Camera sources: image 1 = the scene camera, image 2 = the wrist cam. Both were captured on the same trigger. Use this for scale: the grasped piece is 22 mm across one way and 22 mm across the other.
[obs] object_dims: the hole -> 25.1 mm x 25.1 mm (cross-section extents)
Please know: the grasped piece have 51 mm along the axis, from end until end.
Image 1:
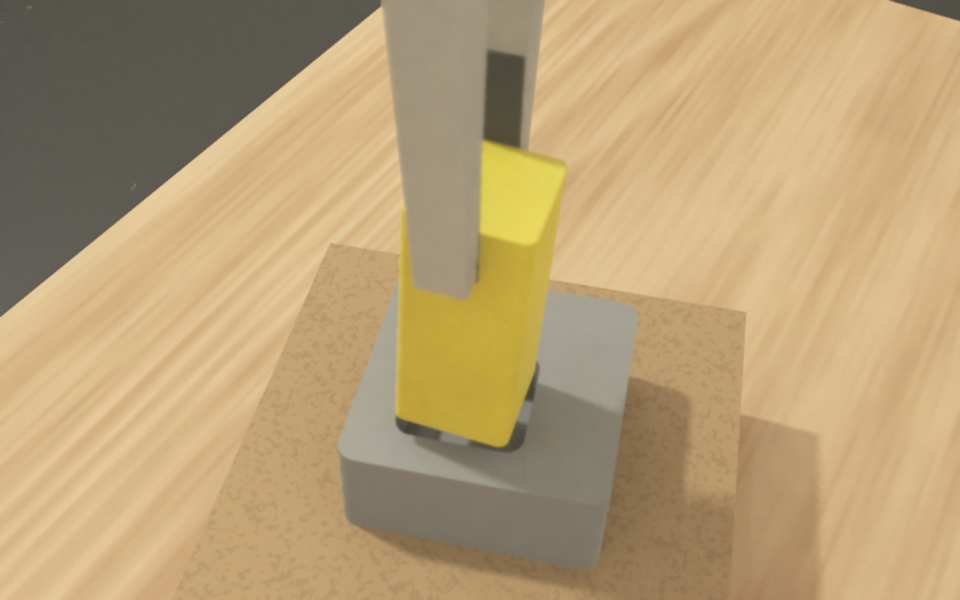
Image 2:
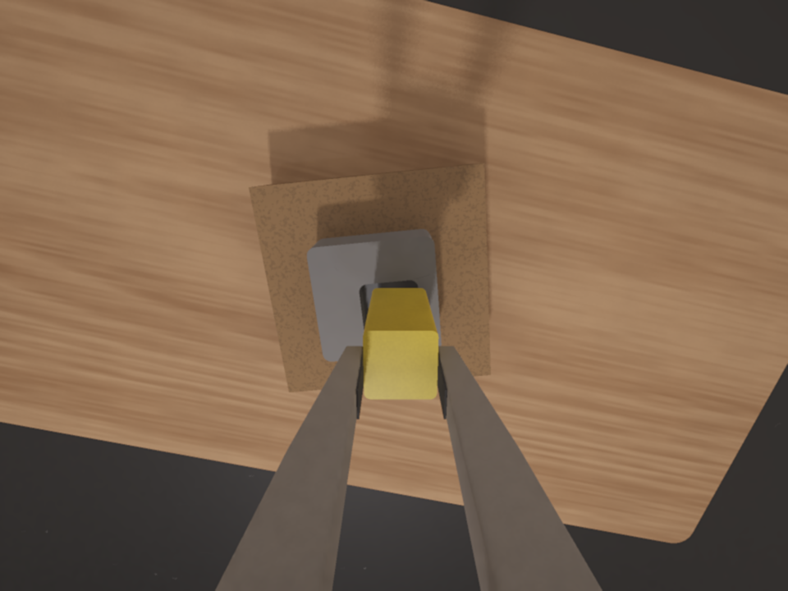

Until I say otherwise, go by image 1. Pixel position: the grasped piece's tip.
(466, 389)
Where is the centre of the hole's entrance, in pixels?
(469, 393)
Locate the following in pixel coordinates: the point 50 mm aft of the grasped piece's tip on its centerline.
(486, 189)
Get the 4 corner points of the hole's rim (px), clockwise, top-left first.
(422, 337), (542, 358), (520, 455), (391, 431)
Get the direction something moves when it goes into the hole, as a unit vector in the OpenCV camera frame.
[-0.03, 0.70, 0.71]
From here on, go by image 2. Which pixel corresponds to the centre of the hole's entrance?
(390, 310)
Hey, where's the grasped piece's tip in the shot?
(399, 313)
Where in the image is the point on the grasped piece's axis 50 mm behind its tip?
(400, 364)
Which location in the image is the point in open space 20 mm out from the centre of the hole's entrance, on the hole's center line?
(390, 327)
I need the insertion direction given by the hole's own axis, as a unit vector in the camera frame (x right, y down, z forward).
[0.00, -0.30, 0.95]
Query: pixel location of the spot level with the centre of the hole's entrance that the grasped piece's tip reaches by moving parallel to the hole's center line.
(398, 309)
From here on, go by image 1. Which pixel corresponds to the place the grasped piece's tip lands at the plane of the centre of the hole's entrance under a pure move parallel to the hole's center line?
(466, 407)
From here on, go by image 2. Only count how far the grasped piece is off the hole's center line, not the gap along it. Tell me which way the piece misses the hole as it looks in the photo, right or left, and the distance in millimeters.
Right, 3.5 millimeters
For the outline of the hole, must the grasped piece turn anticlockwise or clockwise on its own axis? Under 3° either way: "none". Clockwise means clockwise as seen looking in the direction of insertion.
Anticlockwise
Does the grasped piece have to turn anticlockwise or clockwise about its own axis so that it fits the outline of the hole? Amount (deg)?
Anticlockwise, 6°
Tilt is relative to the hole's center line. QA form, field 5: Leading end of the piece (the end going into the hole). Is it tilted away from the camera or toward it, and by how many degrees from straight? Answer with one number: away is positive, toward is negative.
2°
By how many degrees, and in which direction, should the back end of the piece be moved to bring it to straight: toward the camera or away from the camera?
2°, away from the camera
